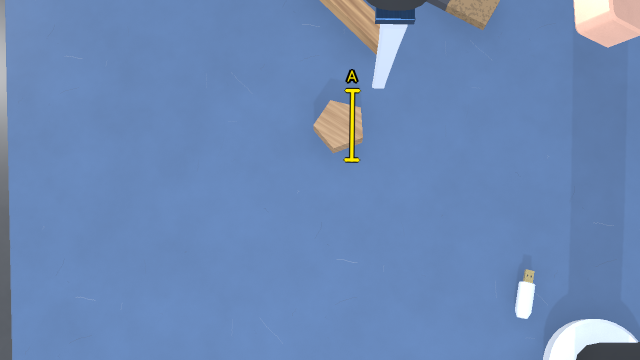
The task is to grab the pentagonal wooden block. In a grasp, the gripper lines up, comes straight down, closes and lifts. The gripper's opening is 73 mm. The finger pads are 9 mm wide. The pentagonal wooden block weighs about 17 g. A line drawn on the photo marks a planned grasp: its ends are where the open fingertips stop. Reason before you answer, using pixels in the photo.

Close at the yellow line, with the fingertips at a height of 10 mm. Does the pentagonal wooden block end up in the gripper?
Open fingertips: [351, 159] and [352, 90]
Way in: clear.
The fingers overlap it by 7 mm from their tips.
Width at the pads: 39 mm
Once gripped, the pads press on it about 20° from head-on.
Weight: about 17 g
Center of mass: [340, 126], 12 mm horizontally from the middle of where it's gripped
The pads can hold that.
Answer: Yes.
